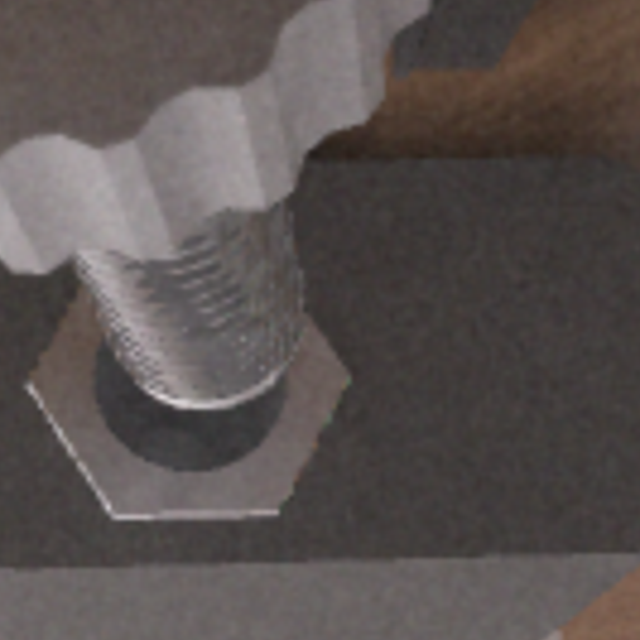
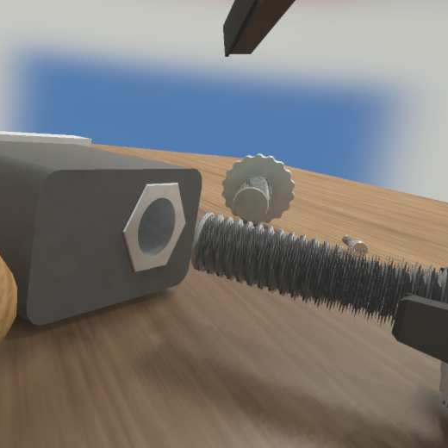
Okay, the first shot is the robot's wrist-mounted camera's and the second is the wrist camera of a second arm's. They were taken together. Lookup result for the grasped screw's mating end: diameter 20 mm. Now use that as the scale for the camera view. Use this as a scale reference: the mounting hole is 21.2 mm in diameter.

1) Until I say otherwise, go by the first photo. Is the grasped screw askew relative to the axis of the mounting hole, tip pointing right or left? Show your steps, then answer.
Tip at [209, 320]
50 mm back along its center line: [127, 80]
If it were straight, that would be at [276, 80]
The difference has a component of 144.1 px left
At about 13.22 px/mm, that's 144.1 / 13.22 = 10.9 mm
Its back end leans asin(10.9 / 50) = 13° that way, so its tip points right
So: right
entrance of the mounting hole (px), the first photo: [189, 378]
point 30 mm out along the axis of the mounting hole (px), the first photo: [219, 272]
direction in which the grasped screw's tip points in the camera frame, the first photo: [0.20, 0.22, 0.95]
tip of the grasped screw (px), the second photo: [201, 240]
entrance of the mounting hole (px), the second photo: [157, 227]
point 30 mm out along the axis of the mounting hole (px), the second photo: [233, 251]
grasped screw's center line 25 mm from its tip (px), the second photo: [280, 262]
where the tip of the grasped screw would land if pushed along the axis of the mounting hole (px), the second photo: [157, 226]
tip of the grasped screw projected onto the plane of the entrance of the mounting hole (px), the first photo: [192, 381]
